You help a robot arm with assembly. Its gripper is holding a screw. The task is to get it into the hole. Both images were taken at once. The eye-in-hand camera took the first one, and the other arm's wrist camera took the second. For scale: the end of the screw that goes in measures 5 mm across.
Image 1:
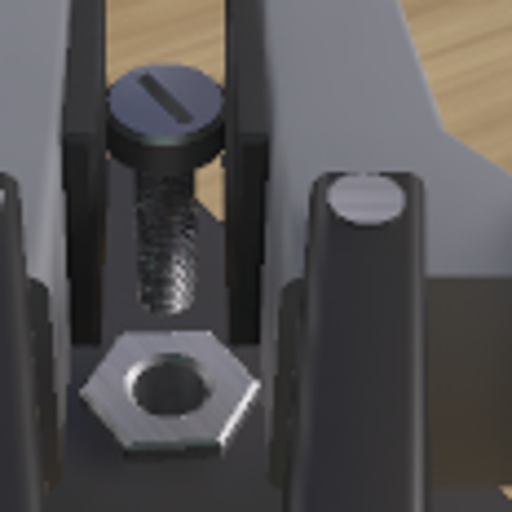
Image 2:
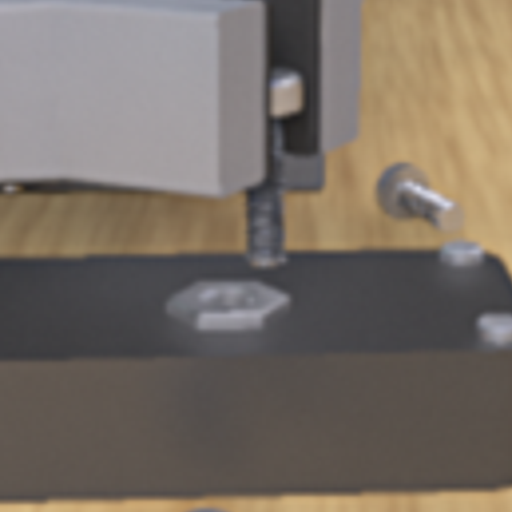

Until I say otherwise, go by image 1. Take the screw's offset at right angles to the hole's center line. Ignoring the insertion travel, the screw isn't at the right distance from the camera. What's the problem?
It's too far from the camera.
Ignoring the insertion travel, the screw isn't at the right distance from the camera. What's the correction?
Bring it closer to the camera.
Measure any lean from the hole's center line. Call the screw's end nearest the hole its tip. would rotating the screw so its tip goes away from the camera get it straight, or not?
no
